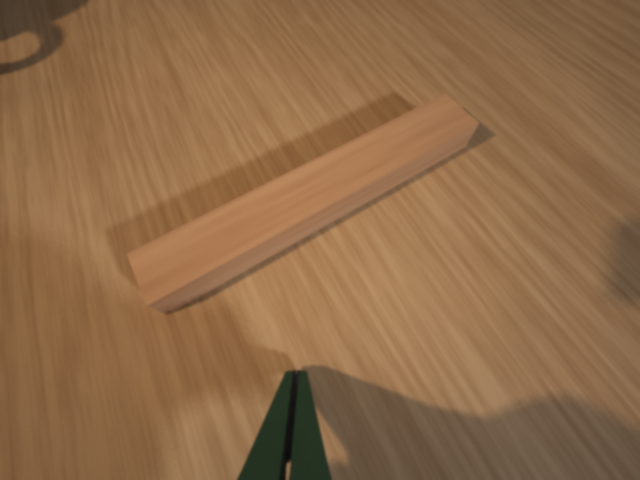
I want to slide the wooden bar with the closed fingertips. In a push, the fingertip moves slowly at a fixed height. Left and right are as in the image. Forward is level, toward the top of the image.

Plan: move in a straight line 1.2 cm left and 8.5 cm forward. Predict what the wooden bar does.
It slides, and turns clockwise by about 20° (seen from above).

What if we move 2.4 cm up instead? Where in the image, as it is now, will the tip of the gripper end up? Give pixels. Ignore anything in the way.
(290, 372)

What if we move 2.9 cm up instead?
(288, 371)
